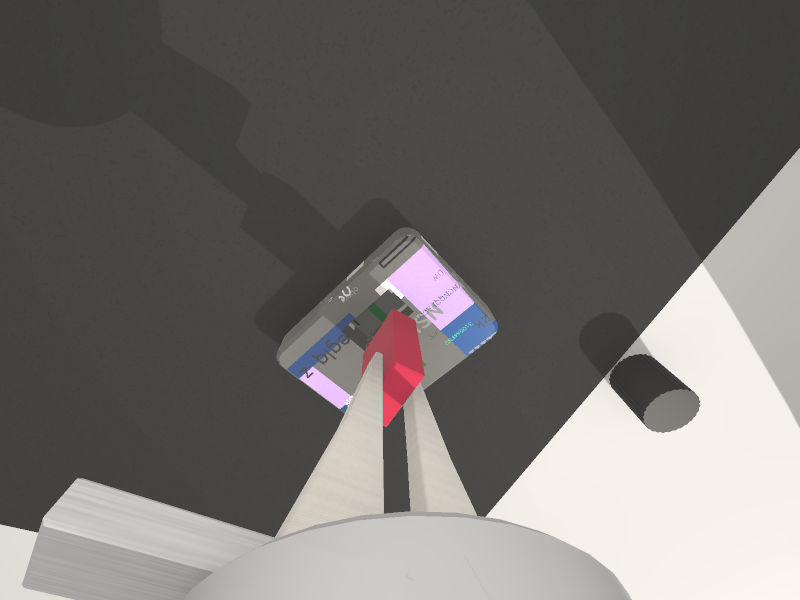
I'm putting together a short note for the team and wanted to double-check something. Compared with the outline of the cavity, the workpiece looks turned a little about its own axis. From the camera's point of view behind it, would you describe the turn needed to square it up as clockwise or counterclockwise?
Clockwise
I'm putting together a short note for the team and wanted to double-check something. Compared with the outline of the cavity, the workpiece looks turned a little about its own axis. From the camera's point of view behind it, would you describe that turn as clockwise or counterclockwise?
Counterclockwise
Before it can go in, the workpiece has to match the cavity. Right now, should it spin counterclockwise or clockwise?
clockwise
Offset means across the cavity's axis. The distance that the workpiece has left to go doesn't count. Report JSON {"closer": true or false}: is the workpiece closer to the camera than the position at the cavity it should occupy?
{"closer": false}
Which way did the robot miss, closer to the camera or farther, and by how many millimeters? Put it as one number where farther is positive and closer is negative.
+5.0 mm
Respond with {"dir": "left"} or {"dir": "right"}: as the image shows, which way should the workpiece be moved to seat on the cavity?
{"dir": "left"}
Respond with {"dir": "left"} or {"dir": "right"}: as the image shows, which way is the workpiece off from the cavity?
{"dir": "right"}
